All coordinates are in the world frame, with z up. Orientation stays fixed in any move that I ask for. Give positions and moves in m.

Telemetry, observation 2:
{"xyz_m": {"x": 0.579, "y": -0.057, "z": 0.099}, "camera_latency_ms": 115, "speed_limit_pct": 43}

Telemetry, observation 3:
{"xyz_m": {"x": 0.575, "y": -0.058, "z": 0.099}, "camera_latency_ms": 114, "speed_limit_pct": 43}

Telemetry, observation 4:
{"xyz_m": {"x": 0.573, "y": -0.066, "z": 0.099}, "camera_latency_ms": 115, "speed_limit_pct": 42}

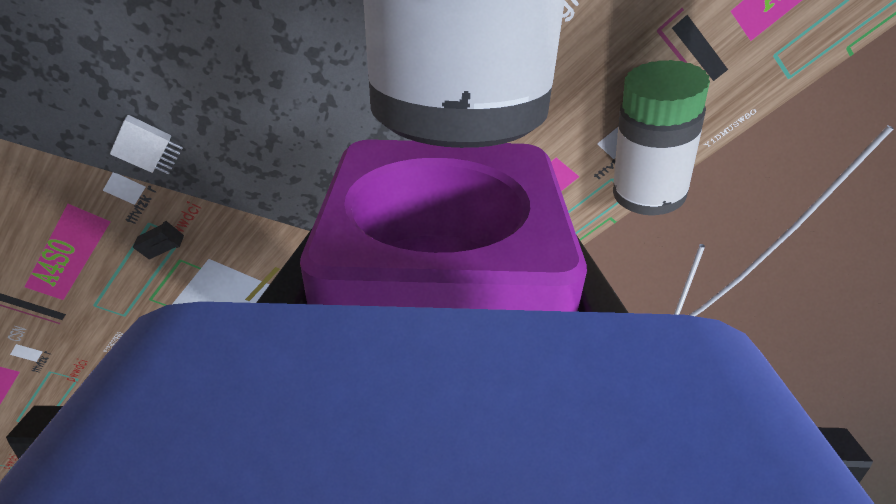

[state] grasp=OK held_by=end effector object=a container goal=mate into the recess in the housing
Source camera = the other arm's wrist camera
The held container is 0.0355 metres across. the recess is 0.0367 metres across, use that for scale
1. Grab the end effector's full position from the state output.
{"x": 0.573, "y": -0.066, "z": 0.099}
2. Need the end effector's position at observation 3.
{"x": 0.575, "y": -0.058, "z": 0.099}
